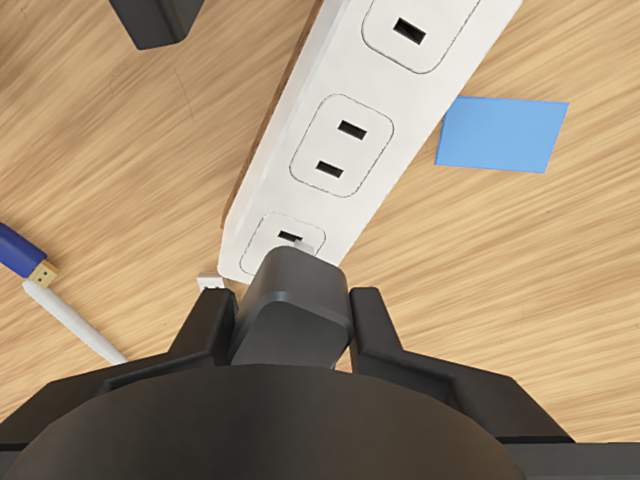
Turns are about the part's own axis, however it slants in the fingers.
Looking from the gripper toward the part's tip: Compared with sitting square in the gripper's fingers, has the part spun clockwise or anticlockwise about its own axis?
clockwise
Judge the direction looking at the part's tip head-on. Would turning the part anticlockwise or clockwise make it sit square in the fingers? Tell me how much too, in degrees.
clockwise, 28°
